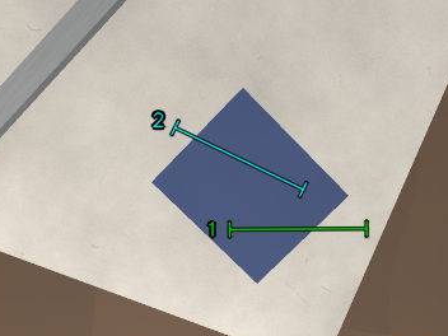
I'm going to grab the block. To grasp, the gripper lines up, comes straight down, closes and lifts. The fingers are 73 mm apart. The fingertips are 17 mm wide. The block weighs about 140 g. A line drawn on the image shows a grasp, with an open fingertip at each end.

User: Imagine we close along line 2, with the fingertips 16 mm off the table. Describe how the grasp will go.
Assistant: A finger hits the block on the way in.
